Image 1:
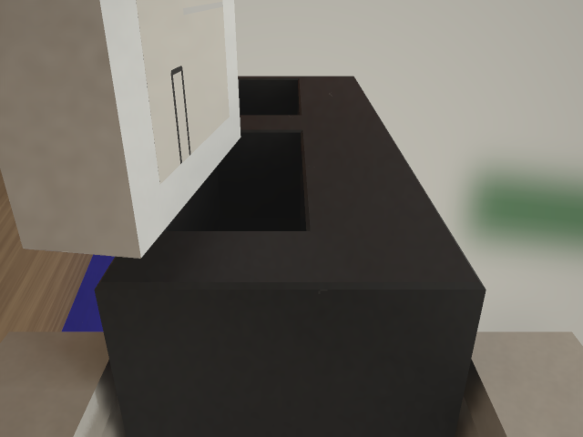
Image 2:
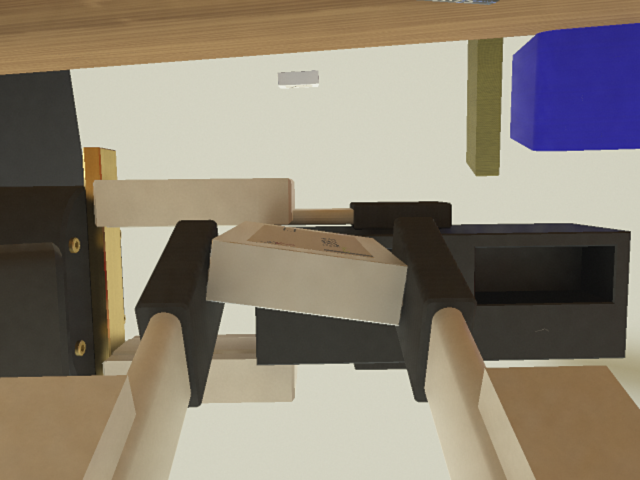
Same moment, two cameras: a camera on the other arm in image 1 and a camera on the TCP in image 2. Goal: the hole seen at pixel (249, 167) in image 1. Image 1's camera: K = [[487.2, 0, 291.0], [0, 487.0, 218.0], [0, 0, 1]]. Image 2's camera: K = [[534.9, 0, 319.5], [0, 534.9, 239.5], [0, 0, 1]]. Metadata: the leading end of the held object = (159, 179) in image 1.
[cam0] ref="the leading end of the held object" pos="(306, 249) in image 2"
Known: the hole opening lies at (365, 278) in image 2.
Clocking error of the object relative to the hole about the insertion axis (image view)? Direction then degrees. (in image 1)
CW 9 deg
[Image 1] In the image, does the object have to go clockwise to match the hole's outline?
No.
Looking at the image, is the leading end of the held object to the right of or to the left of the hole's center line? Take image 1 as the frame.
Left
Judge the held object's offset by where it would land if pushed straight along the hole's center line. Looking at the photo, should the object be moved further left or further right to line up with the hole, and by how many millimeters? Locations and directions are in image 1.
Further right, 13 mm
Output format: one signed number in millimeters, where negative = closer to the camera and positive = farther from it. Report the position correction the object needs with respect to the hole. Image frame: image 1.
16
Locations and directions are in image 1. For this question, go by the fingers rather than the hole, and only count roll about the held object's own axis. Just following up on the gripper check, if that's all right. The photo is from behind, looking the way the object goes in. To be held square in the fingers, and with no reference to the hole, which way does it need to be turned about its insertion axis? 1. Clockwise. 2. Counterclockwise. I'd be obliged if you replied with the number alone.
2
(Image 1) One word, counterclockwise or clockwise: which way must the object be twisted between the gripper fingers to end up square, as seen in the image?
counterclockwise
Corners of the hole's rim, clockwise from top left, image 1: (214, 130), (300, 130), (306, 229), (164, 229)
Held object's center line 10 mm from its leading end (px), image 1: (149, 100)
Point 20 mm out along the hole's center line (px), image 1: (243, 39)
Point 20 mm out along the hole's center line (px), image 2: (373, 291)
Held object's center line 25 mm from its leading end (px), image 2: (306, 261)
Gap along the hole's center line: 0.005 m
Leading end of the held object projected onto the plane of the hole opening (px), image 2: (306, 247)
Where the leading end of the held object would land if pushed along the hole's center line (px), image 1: (164, 215)
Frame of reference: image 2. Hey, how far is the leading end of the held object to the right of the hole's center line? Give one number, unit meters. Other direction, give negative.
-0.018
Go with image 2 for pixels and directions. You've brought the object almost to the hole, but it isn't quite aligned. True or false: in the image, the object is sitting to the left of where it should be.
True
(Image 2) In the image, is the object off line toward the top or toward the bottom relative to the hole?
Toward the top
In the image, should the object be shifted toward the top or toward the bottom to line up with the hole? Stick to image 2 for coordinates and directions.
Toward the bottom
